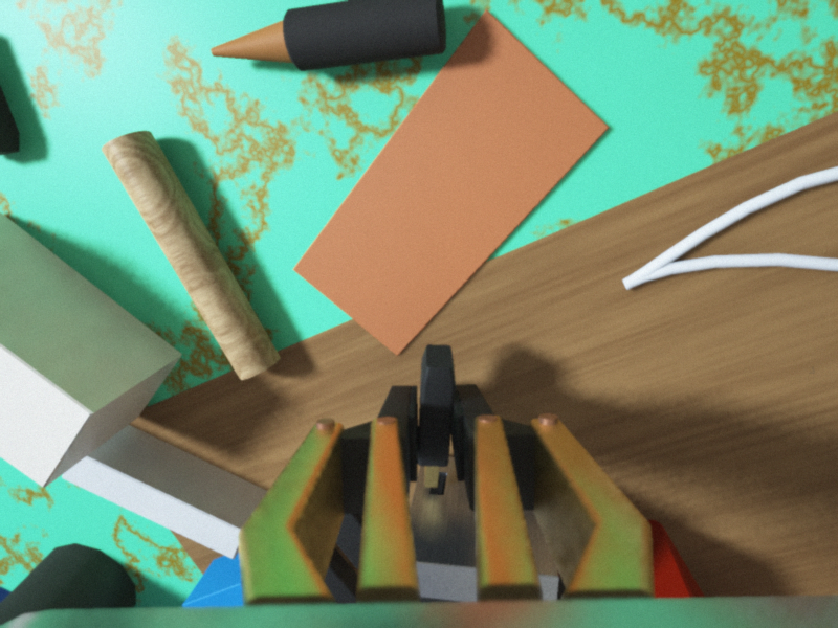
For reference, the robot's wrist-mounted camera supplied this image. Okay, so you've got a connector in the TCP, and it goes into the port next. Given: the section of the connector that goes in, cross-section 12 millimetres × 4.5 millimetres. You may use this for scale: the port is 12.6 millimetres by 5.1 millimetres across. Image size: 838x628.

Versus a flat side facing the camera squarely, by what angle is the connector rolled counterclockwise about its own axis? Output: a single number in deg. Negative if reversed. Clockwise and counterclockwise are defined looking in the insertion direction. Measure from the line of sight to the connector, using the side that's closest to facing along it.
+4
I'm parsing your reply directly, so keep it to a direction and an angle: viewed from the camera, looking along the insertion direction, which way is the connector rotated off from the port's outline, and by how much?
counterclockwise 8°
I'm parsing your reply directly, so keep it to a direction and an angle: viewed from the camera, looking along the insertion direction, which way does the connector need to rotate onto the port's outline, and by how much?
clockwise 8°
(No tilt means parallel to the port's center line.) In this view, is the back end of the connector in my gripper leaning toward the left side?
No
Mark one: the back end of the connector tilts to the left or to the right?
right
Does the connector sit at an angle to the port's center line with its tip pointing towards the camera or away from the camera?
away
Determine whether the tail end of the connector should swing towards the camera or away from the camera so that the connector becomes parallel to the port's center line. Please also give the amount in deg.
11° away
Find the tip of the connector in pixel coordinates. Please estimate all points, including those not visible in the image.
[430, 474]
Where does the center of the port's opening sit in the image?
[438, 482]
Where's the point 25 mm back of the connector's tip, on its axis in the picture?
[434, 421]
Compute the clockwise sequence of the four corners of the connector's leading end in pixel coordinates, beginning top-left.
[424, 461], [436, 461], [437, 487], [424, 487]
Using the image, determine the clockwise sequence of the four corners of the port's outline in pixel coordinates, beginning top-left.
[433, 471], [447, 472], [443, 495], [429, 494]
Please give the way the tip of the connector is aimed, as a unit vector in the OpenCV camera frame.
[-0.04, 0.85, 0.52]
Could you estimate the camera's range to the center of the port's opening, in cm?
18.3 cm
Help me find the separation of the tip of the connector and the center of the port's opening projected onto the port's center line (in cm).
0.35
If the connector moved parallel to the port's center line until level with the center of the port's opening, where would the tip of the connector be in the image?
[431, 482]
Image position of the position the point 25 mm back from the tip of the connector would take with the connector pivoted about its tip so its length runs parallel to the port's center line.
[429, 412]
